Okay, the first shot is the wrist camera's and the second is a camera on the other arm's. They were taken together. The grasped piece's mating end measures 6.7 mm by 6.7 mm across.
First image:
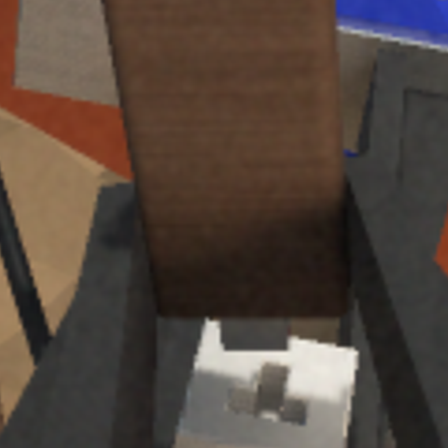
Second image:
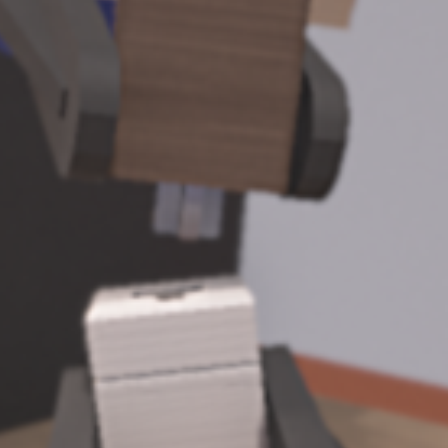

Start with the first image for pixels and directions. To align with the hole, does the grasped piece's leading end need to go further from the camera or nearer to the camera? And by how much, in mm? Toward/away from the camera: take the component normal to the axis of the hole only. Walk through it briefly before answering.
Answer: The first image: tip at [258, 328], hole at [271, 388]
The second image: tip at [186, 235], hole at [169, 294]
Let g be the gap along the axis, d the offset away from the first image's camera, and s the offset to the right in the first image
s ≈ -2.5 mm
In the first image it looks 5.7 mm out along the axis: 0.69 g + 0.73 d + 0.01 s = 5.7
In the second image it looks 6.0 mm out along the axis: 0.99 g - 0.16 d = 6.0
Solving: g = 6.4 mm, d = 1.8 mm
Final answer: Nearer, 1.8 mm
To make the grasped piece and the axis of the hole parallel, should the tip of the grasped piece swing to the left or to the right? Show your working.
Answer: Tip at [258, 328]
30 mm back along its center line: [230, 83]
If it were straight, that would be at [304, 88]
The difference has a component of 74.1 px to the left
At about 11.33 px/mm, that's 74.1 / 11.33 = 6.5 mm
Its tail end leans asin(6.5 / 30) = 13° that way, so its tip points to the right
Final answer: Left
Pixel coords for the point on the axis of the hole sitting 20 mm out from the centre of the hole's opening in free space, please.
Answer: [301, 245]
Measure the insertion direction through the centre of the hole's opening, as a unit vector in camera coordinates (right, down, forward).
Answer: [-0.15, 0.75, 0.64]
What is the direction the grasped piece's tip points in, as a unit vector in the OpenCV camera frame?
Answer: [0.07, 0.77, 0.63]
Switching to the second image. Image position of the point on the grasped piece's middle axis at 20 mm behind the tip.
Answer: [208, 38]
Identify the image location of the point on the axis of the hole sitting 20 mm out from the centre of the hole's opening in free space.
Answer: [147, 104]
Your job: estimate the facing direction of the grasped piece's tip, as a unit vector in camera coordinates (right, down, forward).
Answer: [-0.11, 0.97, 0.20]
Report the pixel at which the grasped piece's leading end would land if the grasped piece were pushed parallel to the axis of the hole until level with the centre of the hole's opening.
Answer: [193, 294]
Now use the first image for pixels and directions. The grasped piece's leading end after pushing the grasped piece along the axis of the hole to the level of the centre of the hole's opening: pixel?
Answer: [250, 370]
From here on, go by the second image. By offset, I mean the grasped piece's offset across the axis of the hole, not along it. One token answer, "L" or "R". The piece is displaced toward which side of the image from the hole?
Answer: R
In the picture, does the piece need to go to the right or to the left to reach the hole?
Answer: It needs to go to the left.
